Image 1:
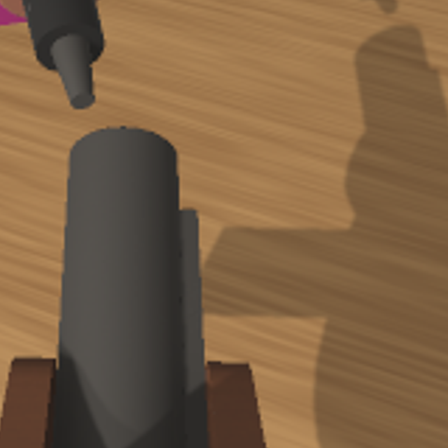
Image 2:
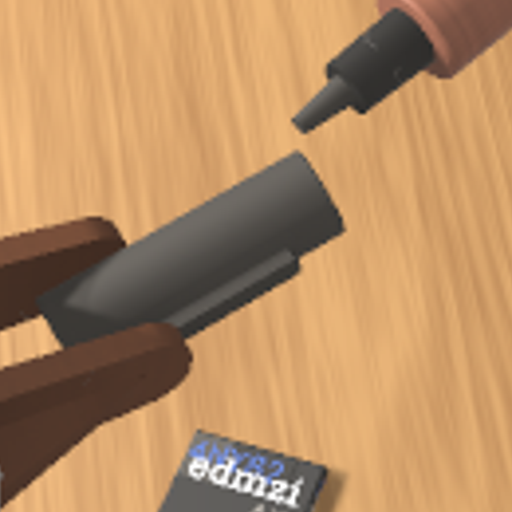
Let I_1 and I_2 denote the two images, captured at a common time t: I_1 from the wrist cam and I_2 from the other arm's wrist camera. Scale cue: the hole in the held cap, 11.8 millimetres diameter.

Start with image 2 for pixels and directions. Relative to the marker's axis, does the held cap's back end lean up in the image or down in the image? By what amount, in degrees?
Up, 9°

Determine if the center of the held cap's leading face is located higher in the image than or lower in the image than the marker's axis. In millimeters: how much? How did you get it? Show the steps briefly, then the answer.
Leading end at (322, 190), marker at (298, 126)
Gap along the axis ≈ 1.8 mm
Pushed straight on, it lands at (330, 183)
Its miss has a component of 64.6 px down in the image
Scale that way ≈ 6.37 px/mm
Offset = 64.6 / 6.37 = 10.1 mm
=> Lower, 10.1 mm

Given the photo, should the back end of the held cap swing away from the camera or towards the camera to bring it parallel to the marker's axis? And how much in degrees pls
Towards, 9°

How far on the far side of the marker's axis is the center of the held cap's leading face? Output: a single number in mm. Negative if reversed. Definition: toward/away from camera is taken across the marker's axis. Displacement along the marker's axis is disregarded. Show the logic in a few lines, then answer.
Image 2: leading end at (322, 190), marker at (298, 126)
Image 1: leading end at (123, 156), marker at (82, 101)
Let g be the gap along the axis, d the offset away from image 2's camera, and s the offset downward in image 2
s ≈ 10.2 mm
In image 2 it looks 3.5 mm out along the axis: 0.96 g + 0.27 d = 3.5
In image 1 it looks 3.8 mm across the axis (right is positive): -0.61 d + 0.79 s = 3.8
Solving: g = 1.7 mm, d = 7.0 mm
=> 7.0
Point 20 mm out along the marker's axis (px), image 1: (113, 230)
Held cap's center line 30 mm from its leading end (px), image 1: (120, 370)
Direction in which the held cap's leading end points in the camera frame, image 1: [0.03, -0.74, 0.67]
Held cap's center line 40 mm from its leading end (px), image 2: (95, 321)
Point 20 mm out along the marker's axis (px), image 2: (197, 206)
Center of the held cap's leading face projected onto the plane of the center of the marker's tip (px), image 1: (120, 146)

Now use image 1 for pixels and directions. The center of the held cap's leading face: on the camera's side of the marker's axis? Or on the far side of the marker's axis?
Far side

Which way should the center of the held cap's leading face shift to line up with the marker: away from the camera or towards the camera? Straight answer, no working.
Towards
